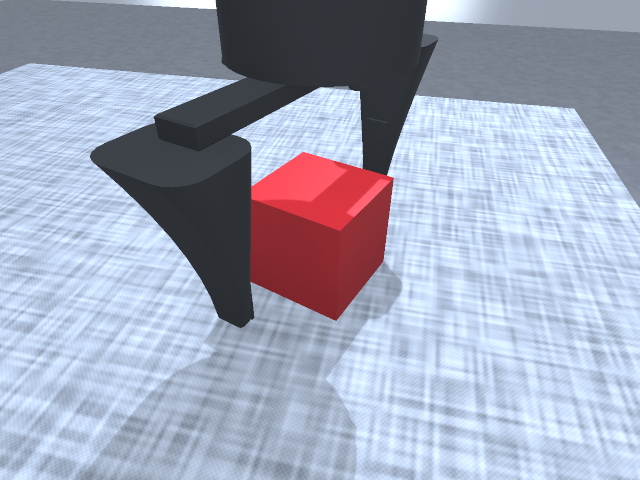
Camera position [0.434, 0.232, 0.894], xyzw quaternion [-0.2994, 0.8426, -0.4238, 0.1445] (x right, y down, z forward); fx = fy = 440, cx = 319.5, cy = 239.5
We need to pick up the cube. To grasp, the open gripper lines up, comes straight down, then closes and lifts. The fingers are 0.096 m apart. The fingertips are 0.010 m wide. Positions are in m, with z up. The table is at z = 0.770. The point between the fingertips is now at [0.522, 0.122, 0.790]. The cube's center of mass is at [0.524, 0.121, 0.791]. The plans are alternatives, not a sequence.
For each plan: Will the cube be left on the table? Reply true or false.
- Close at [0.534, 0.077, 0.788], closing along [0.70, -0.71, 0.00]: true
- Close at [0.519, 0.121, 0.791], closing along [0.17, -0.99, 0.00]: false
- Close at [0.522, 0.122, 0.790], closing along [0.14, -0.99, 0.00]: false
